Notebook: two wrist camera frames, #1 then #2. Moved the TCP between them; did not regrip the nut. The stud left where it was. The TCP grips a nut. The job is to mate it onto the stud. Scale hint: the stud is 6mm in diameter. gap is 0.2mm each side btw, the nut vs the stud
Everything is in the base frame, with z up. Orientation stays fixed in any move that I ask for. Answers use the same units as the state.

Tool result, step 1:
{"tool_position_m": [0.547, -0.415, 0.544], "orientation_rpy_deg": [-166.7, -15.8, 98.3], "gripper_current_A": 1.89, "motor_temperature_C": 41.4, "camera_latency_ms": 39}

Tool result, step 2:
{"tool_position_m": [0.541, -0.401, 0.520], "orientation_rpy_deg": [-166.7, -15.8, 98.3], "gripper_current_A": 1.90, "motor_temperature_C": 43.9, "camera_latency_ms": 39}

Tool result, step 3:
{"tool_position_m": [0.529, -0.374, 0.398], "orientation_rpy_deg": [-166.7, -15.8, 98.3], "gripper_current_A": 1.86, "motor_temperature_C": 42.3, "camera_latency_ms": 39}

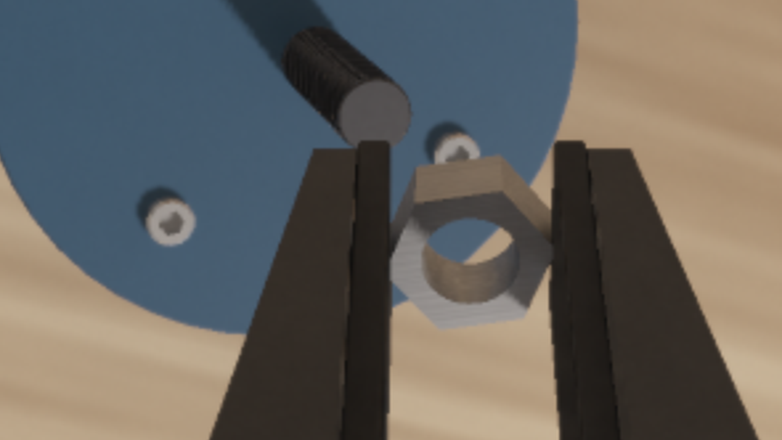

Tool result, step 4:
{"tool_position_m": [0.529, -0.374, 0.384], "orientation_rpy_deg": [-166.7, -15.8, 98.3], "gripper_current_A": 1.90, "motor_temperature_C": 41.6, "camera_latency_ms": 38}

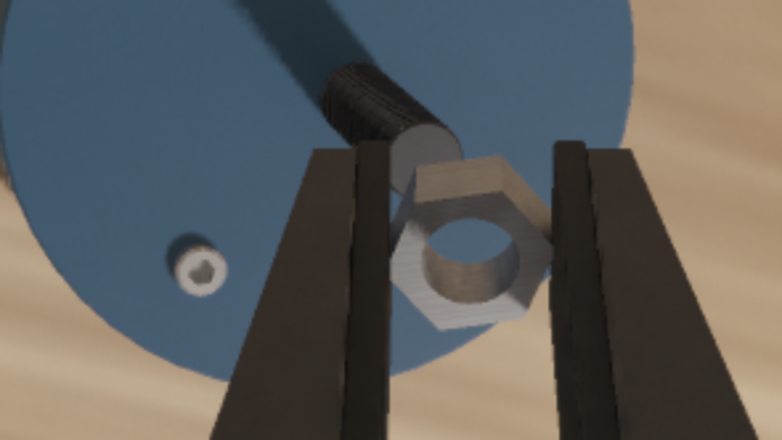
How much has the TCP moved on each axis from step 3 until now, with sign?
[0.000, 0.000, -0.014]

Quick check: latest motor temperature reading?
41.6 C

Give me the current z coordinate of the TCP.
0.384

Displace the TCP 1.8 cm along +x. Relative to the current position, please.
[0.018, 0.000, 0.000]
